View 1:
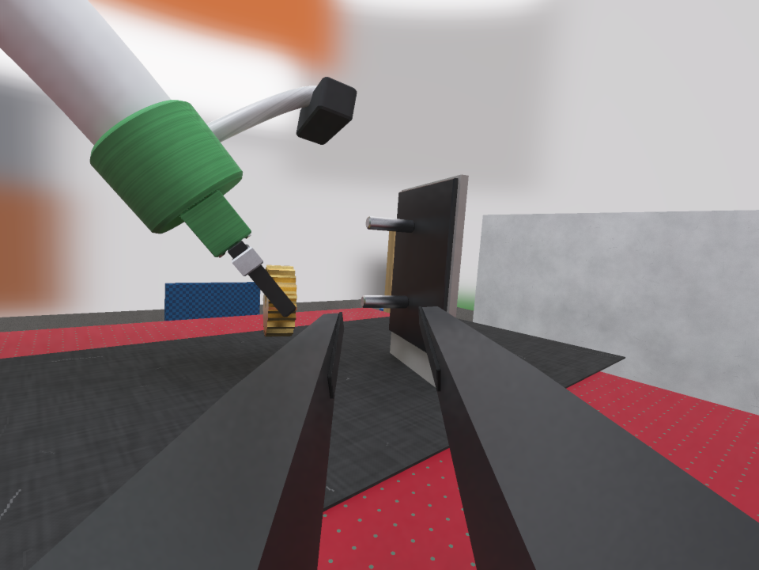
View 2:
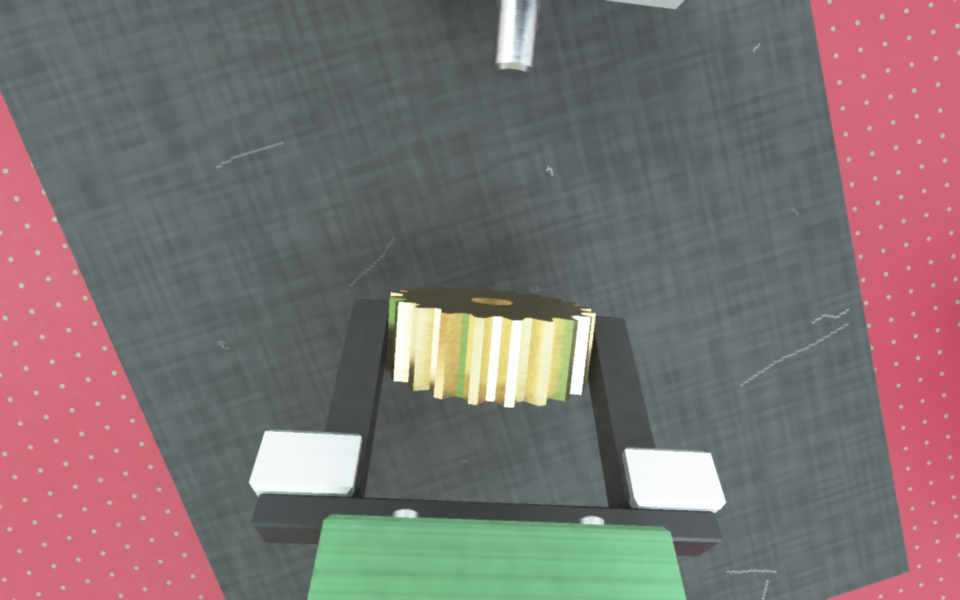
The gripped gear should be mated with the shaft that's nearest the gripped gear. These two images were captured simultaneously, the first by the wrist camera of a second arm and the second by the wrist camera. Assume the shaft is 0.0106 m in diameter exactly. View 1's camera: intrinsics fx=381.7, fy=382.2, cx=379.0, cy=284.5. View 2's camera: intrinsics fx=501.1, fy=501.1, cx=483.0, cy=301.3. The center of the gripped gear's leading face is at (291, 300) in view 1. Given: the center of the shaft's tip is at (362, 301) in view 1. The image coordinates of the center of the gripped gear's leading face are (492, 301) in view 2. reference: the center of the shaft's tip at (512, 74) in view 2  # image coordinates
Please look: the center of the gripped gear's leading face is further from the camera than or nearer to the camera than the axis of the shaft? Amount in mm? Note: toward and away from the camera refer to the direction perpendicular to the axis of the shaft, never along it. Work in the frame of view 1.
0 mm
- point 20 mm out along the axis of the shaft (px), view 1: (338, 301)
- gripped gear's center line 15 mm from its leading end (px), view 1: (271, 300)
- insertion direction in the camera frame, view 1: [0.93, 0.03, 0.36]
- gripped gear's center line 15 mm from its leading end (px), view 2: (487, 356)
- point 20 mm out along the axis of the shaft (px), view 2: (504, 156)
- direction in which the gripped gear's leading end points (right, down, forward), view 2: [0.09, -0.99, -0.14]
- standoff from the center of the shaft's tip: 57 mm
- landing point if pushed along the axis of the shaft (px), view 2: (512, 74)
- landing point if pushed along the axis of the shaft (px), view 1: (362, 301)
